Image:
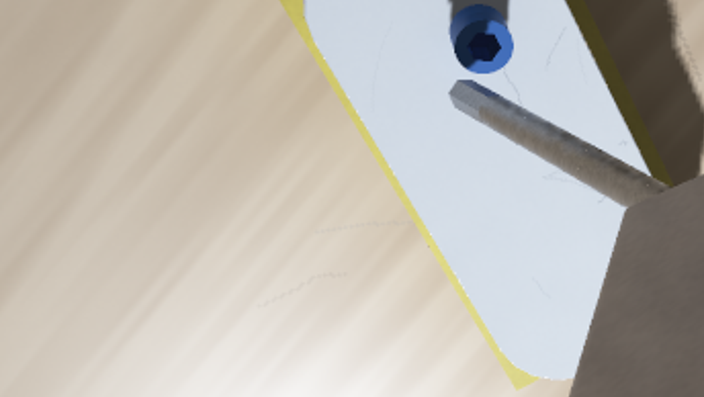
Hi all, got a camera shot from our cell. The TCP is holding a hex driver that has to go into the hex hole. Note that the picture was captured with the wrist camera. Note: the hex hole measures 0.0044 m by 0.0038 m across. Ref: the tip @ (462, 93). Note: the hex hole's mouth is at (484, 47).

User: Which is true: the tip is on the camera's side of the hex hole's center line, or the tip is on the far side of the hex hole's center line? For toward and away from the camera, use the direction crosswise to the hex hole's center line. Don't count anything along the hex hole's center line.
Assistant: Far side

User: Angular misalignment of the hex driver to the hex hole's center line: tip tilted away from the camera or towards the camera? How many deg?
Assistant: Away, 4°

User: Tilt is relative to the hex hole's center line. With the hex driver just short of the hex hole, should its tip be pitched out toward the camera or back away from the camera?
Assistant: Out toward the camera

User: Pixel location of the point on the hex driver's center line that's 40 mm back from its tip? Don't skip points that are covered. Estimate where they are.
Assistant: (610, 176)

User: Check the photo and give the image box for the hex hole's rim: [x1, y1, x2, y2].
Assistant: [467, 33, 500, 61]

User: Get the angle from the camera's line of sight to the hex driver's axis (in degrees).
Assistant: 26°

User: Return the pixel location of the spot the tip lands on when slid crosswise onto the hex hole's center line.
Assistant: (487, 57)

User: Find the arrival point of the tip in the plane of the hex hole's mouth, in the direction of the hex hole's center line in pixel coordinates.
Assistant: (459, 83)
